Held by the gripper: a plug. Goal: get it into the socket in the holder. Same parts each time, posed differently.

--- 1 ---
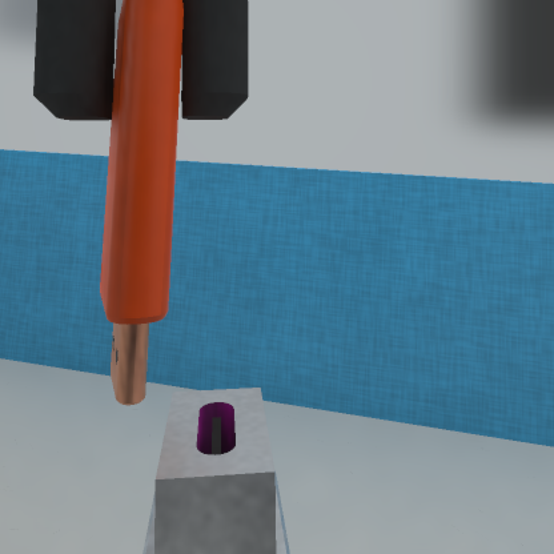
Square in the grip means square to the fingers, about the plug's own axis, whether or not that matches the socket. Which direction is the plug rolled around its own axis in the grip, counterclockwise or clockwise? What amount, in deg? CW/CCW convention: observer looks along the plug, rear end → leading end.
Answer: counterclockwise, 15°
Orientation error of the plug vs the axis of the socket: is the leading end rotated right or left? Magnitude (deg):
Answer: left, 2°
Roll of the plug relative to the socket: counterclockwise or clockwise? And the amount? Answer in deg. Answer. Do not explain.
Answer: counterclockwise, 15°
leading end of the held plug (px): x=126, y=386
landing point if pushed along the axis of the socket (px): x=126, y=404

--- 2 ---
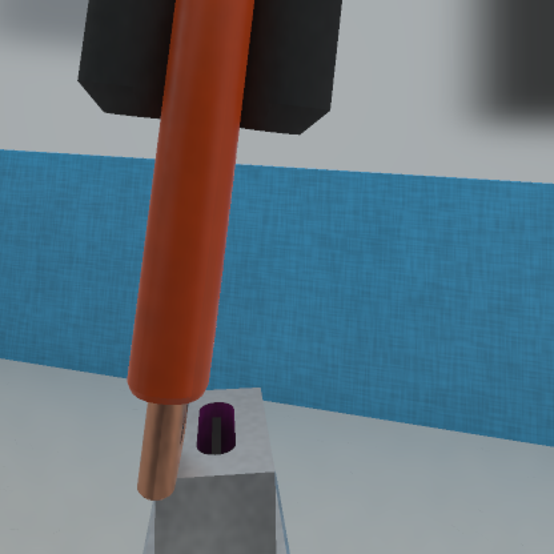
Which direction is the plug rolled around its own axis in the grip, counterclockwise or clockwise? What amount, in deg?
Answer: 0°
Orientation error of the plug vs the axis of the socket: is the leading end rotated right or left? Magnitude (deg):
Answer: left, 7°
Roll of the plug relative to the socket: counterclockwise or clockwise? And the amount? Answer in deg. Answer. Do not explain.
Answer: clockwise, 2°
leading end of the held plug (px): x=162, y=462
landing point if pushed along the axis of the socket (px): x=162, y=470

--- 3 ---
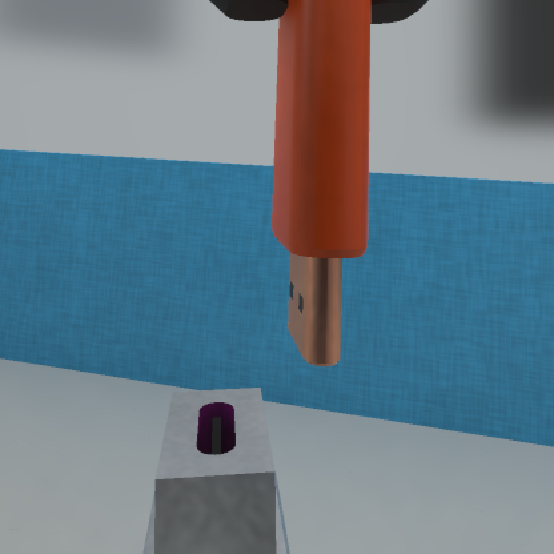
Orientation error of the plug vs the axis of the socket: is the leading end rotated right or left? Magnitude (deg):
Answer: left, 3°
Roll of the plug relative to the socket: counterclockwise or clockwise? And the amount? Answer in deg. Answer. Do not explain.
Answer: counterclockwise, 2°
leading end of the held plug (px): x=311, y=345
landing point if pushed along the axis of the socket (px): x=314, y=481

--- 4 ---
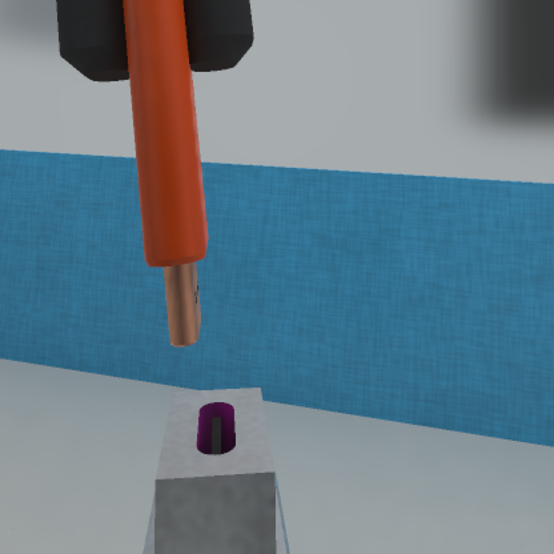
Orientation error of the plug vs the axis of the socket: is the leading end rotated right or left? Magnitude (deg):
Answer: right, 6°
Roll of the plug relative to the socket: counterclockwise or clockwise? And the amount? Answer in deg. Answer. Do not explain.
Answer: 0°
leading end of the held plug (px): x=186, y=332
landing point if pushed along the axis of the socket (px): x=186, y=405

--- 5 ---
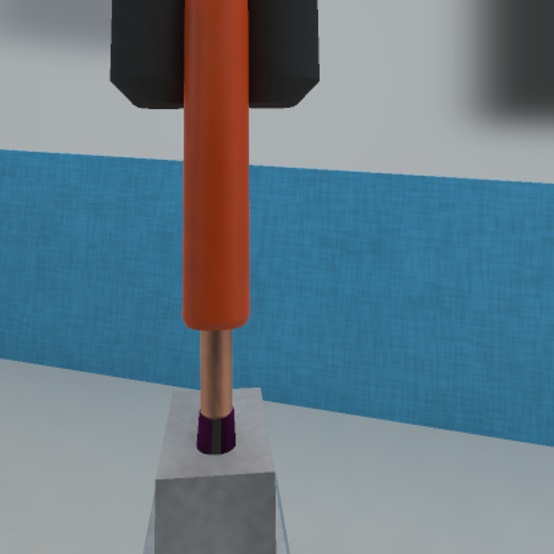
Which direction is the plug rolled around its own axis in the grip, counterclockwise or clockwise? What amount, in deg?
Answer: 0°
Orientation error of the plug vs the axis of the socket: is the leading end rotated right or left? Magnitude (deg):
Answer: 0°
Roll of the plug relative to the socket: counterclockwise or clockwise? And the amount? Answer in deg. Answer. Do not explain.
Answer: 0°
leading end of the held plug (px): x=216, y=396
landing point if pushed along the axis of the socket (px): x=216, y=426

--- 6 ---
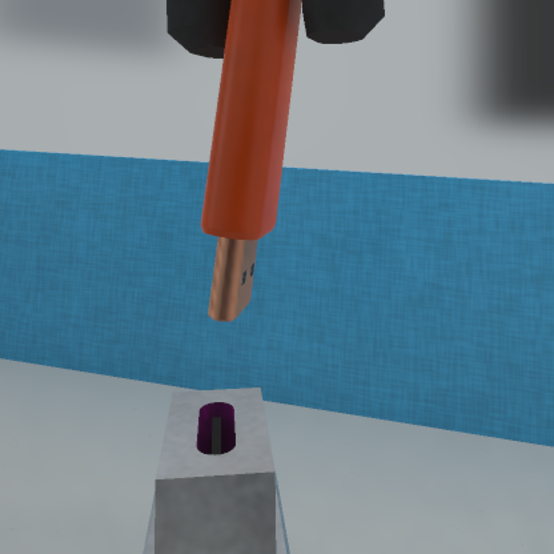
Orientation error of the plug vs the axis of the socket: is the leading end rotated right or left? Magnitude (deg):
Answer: left, 8°
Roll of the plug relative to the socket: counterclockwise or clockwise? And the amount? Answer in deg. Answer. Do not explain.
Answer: clockwise, 15°
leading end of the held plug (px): x=230, y=309
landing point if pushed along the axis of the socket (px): x=230, y=410

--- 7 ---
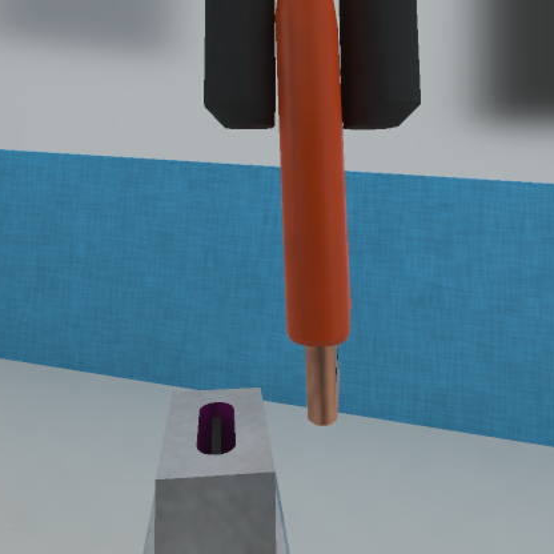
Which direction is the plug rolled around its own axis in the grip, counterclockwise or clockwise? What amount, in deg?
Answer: clockwise, 14°
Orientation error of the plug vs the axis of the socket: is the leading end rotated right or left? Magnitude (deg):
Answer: right, 1°
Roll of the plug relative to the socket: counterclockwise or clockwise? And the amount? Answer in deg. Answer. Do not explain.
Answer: clockwise, 14°
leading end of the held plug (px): x=324, y=402
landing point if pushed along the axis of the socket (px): x=324, y=406
